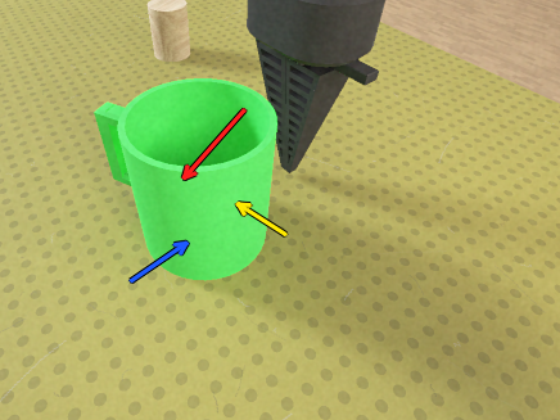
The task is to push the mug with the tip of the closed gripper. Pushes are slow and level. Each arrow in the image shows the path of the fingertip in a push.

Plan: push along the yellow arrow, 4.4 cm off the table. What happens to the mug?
It slides along with almost no turn.
